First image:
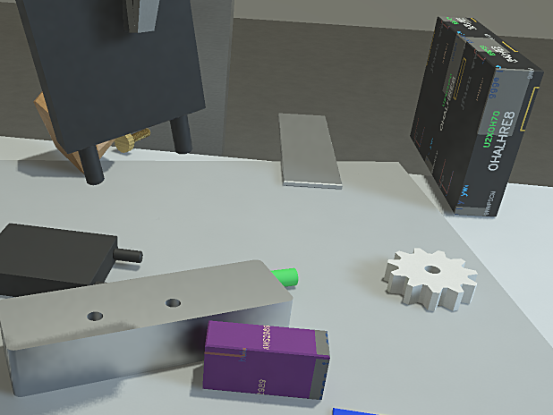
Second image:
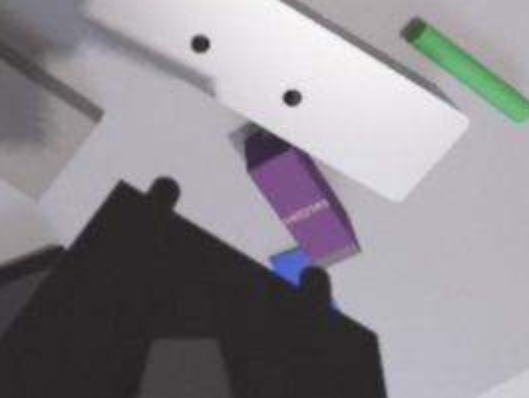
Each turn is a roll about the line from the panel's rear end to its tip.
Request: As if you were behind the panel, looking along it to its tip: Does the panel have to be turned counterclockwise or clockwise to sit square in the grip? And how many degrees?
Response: counterclockwise, 27.5 deg
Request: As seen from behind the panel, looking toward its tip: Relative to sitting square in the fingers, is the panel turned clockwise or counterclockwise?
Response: clockwise
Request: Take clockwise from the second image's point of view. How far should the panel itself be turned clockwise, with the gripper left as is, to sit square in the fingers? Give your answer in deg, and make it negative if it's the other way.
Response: -27.5
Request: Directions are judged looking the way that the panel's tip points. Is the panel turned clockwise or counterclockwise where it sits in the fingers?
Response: clockwise
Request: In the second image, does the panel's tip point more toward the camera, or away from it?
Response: away
